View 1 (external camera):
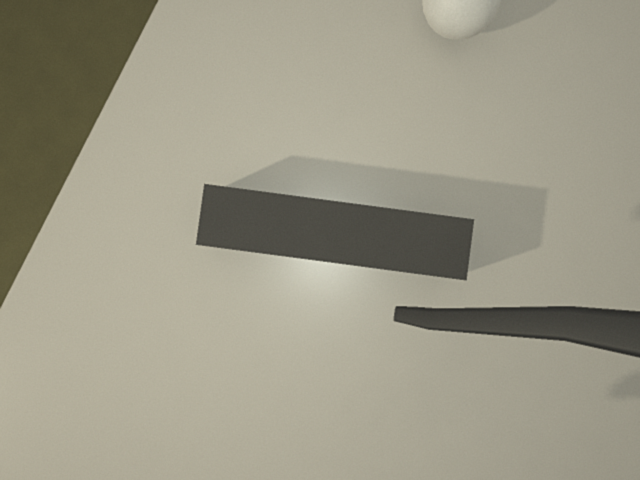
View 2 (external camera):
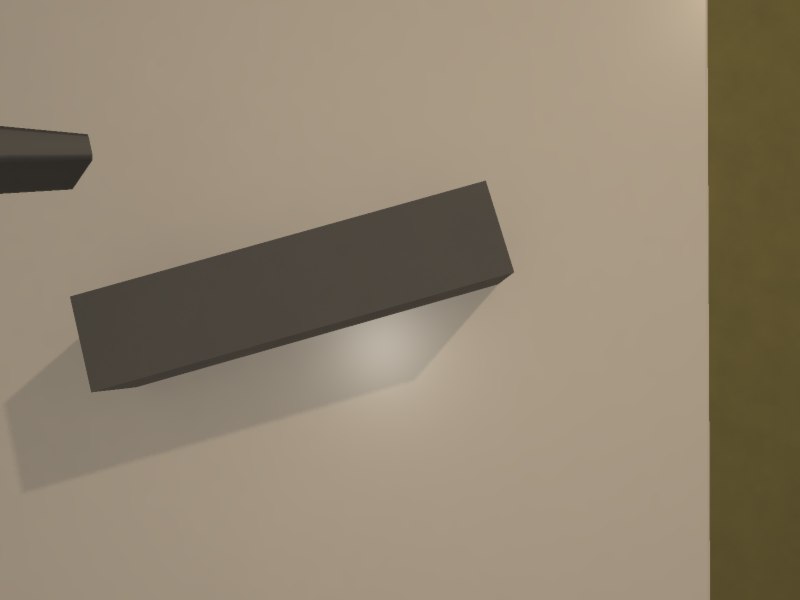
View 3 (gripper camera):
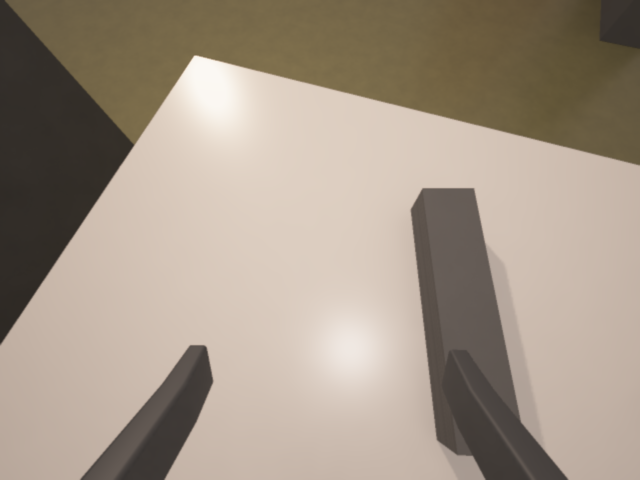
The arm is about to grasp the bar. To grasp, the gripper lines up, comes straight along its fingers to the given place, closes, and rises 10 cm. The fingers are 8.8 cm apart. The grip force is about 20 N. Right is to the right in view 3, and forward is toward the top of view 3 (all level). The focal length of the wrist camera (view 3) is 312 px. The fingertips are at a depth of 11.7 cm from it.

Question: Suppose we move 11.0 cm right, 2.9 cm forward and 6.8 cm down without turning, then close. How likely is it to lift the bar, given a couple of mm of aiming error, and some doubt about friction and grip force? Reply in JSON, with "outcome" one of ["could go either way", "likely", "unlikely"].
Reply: {"outcome": "could go either way"}

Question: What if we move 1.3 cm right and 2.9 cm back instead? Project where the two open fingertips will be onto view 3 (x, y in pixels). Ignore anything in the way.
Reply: (236, 455) and (495, 463)

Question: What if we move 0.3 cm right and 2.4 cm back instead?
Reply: (209, 439) and (463, 446)

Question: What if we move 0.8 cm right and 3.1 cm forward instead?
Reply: (239, 284) and (454, 287)

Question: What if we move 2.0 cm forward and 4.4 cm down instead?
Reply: (243, 323) and (409, 326)
